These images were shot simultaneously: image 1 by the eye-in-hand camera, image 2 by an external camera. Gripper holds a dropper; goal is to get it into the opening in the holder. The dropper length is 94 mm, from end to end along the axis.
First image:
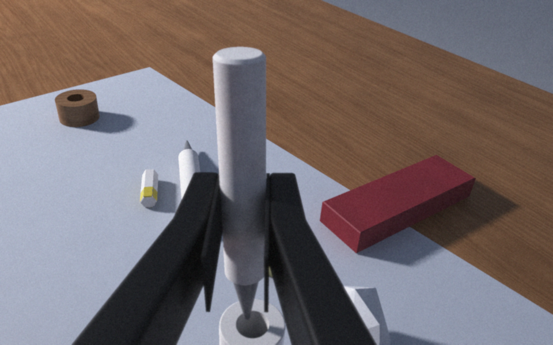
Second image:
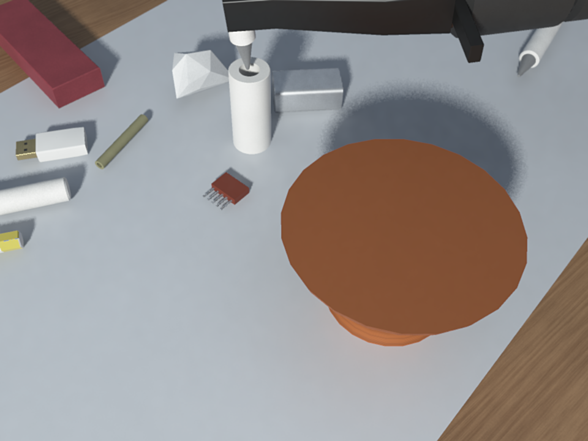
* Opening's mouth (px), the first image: [252, 324]
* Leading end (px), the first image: [246, 317]
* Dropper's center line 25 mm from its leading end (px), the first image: [245, 262]
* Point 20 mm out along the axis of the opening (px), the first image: [254, 285]
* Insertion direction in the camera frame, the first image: [-0.05, 0.82, 0.57]
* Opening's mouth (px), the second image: [249, 69]
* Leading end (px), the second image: [247, 68]
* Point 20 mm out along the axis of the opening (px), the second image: [248, 39]
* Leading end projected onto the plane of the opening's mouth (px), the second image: [247, 72]
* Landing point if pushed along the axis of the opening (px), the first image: [246, 321]
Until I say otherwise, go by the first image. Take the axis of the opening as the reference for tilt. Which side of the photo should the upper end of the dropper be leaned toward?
The right.
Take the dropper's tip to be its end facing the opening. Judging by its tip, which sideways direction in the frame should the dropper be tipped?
Left
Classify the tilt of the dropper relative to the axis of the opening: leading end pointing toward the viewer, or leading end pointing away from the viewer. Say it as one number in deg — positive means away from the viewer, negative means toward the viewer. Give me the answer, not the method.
-5
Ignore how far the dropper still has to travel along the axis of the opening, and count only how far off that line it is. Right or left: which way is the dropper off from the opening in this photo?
It's off to the left.
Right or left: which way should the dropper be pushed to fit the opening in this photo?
It should be pushed to the right.
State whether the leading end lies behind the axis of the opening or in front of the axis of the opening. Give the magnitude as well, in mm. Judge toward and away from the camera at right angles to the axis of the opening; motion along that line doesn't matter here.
1.0 mm behind
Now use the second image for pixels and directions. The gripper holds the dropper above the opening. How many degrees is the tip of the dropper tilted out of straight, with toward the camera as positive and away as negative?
-3°
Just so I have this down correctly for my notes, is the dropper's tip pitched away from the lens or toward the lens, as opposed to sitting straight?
Away
